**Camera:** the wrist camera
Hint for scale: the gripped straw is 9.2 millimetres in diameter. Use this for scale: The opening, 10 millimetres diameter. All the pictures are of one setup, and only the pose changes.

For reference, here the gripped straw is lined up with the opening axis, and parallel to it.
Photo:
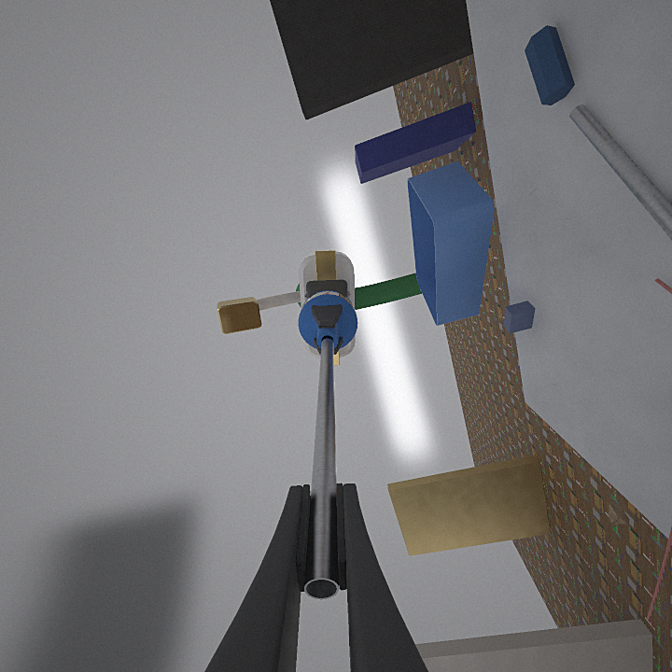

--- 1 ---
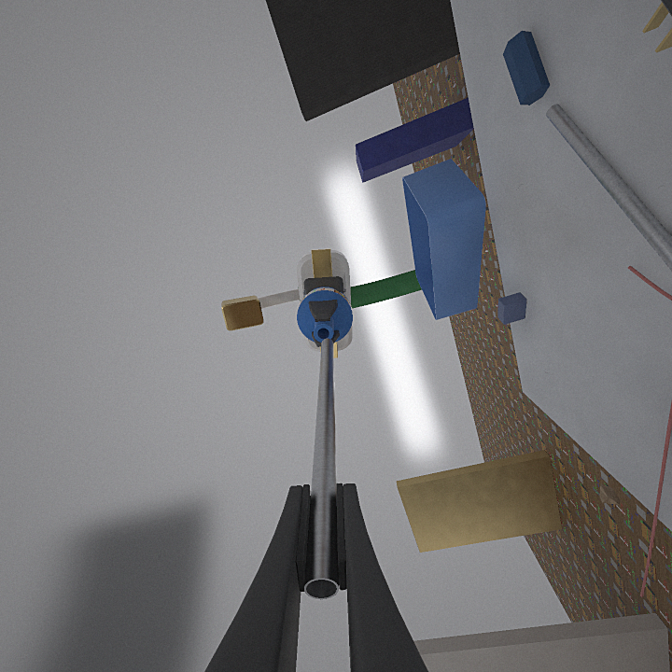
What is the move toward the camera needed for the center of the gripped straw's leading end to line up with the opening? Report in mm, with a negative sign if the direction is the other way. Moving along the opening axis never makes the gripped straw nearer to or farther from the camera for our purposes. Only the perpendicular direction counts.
-1.1
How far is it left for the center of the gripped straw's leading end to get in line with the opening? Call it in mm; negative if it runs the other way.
3.8

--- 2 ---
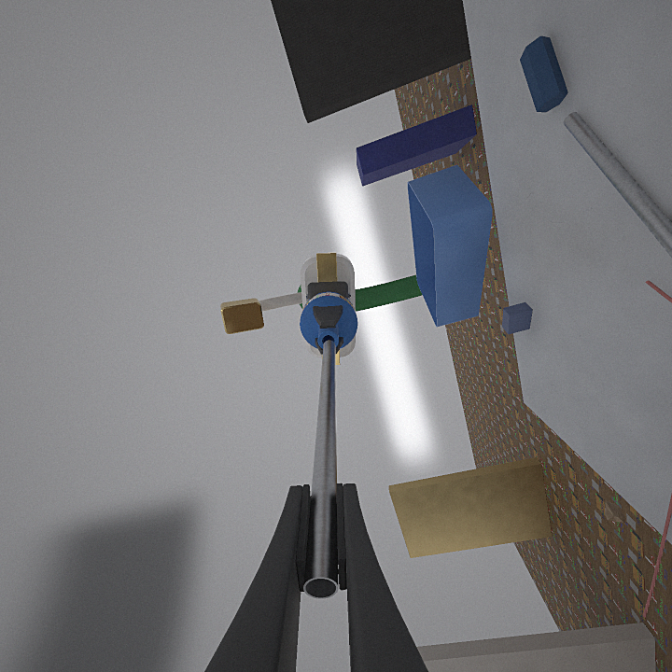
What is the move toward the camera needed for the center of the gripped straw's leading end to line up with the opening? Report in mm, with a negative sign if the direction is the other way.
-1.0
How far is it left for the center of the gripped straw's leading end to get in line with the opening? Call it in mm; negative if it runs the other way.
0.9

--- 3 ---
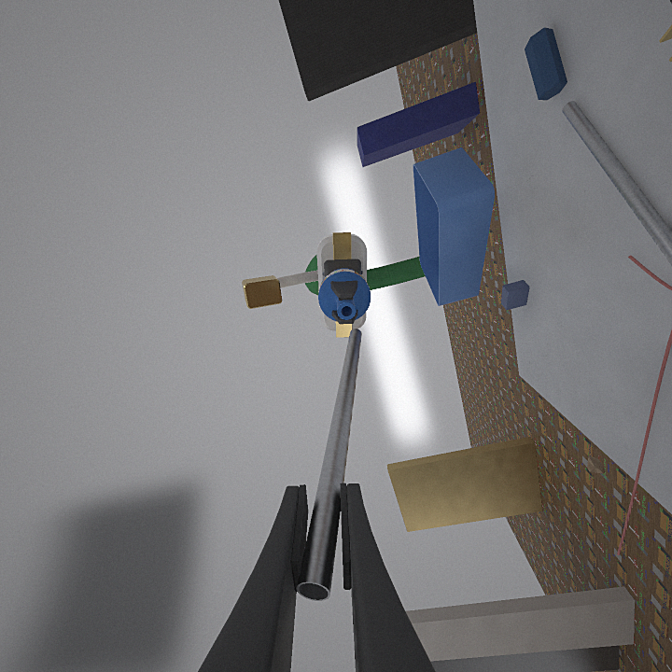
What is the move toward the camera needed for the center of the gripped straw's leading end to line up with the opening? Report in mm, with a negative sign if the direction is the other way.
0.8
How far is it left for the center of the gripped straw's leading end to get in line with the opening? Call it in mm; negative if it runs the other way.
4.3

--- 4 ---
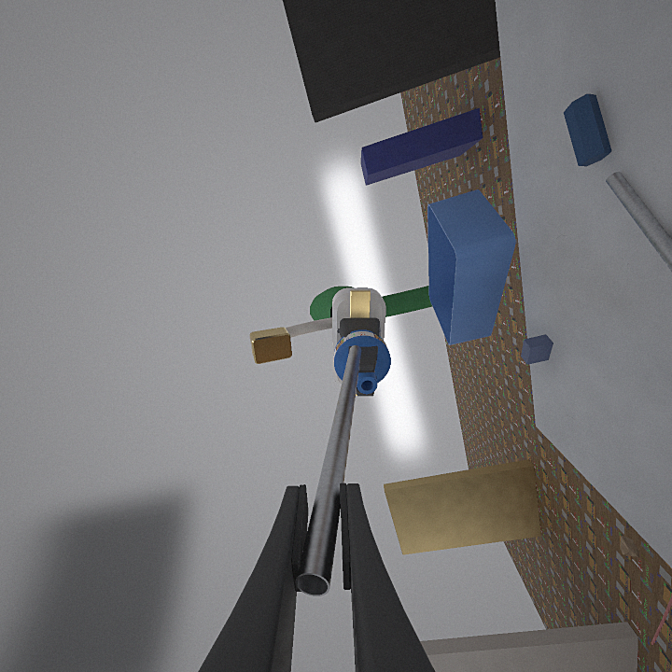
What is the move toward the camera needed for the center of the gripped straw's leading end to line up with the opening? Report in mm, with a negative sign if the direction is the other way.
-34.6
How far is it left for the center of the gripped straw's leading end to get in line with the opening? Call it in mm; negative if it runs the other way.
-3.8
